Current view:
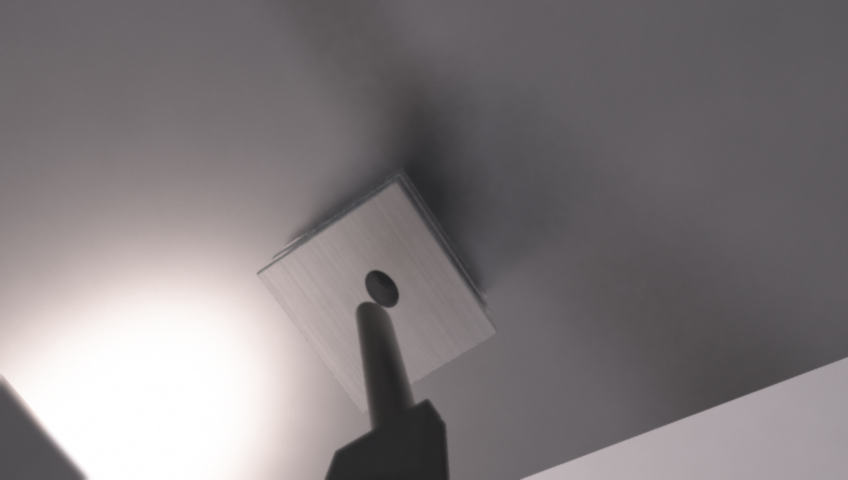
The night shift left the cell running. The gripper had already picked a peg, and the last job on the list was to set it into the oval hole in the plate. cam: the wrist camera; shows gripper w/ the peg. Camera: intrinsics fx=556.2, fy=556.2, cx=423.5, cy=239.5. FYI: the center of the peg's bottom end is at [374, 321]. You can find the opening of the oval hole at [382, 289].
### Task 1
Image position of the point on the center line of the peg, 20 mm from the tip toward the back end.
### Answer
[381, 354]

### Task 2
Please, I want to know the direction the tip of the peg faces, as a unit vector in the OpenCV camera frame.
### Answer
[-0.17, -0.28, 0.94]

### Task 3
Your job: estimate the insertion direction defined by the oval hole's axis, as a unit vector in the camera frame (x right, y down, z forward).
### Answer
[0.00, -0.24, 0.97]

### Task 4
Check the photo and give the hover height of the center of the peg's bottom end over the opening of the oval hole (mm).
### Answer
29

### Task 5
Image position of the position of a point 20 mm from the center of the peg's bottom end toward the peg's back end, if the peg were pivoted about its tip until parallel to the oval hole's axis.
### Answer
[367, 351]

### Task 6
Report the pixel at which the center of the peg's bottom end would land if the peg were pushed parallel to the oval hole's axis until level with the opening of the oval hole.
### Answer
[382, 289]

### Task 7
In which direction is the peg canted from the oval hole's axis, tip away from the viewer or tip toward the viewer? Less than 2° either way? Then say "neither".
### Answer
neither

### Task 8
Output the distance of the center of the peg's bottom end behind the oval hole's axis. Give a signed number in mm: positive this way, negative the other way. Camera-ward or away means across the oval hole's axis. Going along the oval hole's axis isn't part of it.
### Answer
0

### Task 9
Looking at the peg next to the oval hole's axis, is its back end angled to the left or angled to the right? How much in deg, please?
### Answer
10° right

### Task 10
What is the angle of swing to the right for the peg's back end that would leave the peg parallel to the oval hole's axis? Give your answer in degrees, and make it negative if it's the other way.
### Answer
-10
